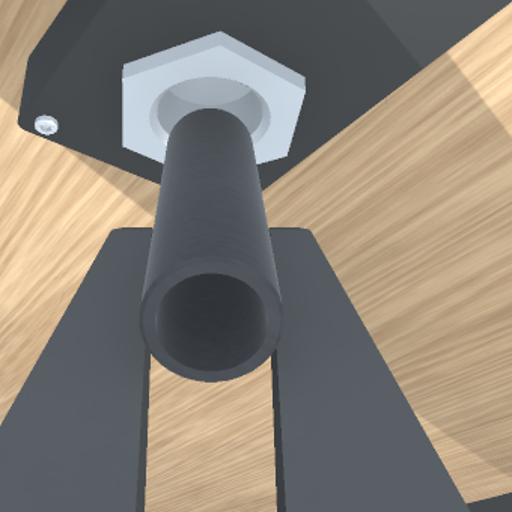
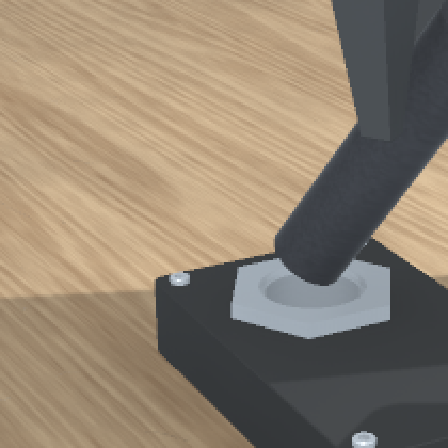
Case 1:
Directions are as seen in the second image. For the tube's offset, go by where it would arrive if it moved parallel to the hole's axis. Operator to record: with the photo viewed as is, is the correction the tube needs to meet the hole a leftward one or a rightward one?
Rightward

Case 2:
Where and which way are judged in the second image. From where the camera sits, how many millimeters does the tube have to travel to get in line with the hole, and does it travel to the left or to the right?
1.2 mm, to the right

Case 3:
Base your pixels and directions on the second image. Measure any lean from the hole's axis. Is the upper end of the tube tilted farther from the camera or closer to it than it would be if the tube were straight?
closer

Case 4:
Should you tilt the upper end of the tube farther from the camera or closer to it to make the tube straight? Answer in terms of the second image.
farther

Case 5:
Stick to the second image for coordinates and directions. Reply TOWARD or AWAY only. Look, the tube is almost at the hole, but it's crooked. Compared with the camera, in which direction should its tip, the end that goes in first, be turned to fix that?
TOWARD

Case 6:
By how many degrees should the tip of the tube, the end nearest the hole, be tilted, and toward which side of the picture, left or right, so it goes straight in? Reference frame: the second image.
29.9° to the right

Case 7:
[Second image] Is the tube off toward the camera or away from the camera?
away from the camera

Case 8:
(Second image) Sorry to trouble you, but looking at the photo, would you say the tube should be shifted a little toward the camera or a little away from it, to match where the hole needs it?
toward

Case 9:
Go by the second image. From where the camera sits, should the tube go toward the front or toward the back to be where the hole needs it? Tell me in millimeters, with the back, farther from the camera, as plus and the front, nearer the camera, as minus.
-0.6 mm
